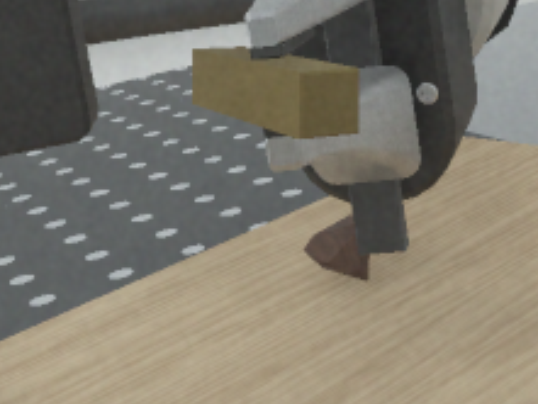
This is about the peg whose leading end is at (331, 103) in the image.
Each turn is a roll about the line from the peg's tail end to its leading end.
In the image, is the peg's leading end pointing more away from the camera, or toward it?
toward

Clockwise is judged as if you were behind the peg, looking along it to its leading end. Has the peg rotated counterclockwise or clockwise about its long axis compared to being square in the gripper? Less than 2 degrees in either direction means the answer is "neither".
counterclockwise
